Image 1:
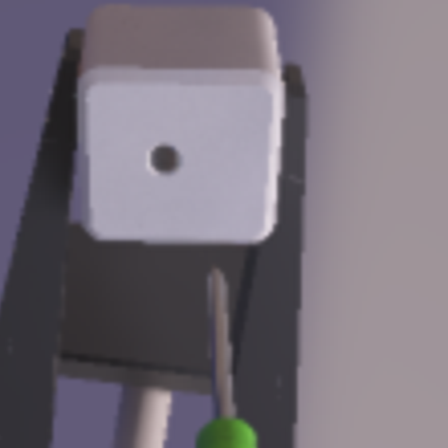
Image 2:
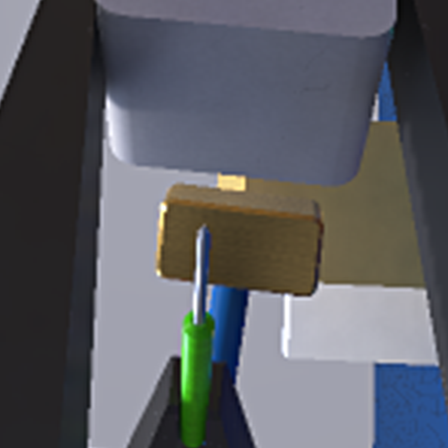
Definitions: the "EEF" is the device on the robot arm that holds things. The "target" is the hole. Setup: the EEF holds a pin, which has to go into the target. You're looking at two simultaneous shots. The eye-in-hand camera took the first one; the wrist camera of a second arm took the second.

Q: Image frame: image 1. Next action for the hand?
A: Move the pin 7.0 mm left and 4.6 mm farther from the camera. Then push it straight in.
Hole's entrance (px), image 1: x=163, y=160
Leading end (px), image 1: x=215, y=268
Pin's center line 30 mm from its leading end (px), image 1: x=223, y=409
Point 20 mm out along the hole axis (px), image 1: x=162, y=220
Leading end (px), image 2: x=204, y=225
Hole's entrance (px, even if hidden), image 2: x=257, y=96
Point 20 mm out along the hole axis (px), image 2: x=249, y=179
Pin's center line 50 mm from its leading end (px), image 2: x=197, y=356
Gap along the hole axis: 43.0 mm
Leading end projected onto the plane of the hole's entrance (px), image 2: x=209, y=63
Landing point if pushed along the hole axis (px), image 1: x=209, y=128
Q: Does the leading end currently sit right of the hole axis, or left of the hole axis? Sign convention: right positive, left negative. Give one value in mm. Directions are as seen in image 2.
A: -6.6
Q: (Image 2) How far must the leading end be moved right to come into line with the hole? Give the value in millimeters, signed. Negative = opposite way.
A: 6.6
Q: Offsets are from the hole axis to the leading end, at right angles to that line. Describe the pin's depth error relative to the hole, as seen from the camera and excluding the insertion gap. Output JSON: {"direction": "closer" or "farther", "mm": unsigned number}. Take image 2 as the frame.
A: {"direction": "farther", "mm": 5.0}
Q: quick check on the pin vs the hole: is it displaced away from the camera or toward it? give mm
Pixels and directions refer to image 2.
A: away from the camera, 5.0 mm
